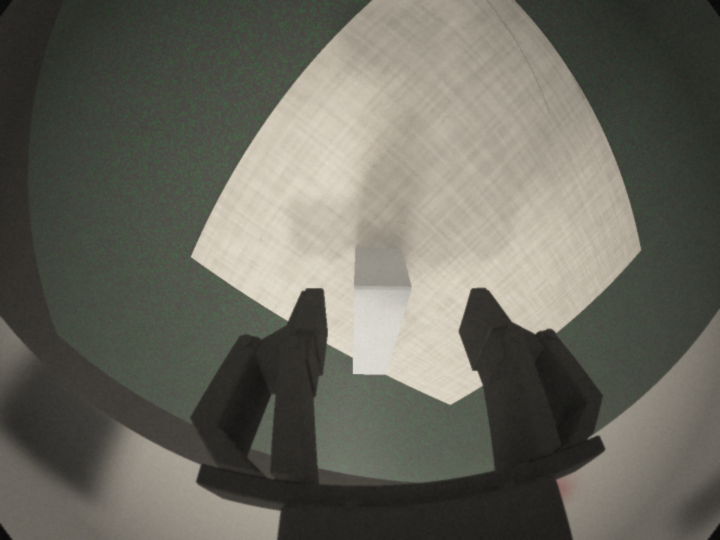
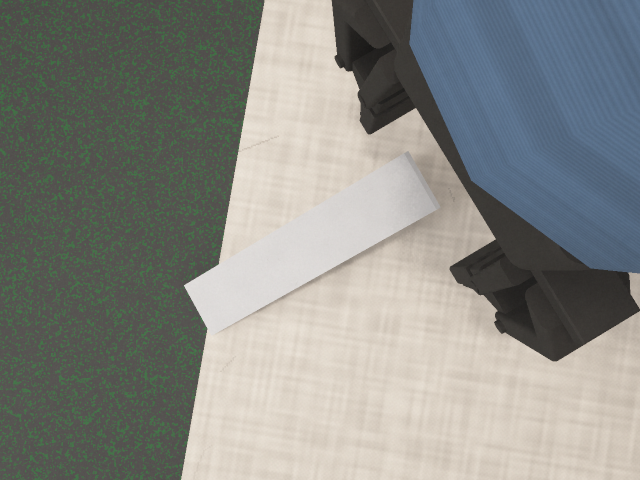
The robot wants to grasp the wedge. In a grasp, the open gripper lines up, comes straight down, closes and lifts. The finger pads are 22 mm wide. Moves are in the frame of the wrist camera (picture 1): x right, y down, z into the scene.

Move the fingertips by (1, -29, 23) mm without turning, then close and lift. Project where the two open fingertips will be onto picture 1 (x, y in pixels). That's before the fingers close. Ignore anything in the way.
(333, 246) and (449, 247)

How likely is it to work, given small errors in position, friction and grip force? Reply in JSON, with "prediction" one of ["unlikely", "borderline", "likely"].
{"prediction": "borderline"}

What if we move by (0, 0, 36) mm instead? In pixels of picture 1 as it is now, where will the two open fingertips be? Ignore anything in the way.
(334, 302) and (440, 301)

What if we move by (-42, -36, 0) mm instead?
(232, 226) and (365, 224)

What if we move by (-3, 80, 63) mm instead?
(335, 409) and (418, 408)

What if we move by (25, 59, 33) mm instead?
(380, 403) and (475, 396)

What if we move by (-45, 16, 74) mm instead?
(275, 317) and (358, 318)

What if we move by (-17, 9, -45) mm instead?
(246, 369) and (465, 371)

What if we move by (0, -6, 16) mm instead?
(330, 294) and (452, 293)
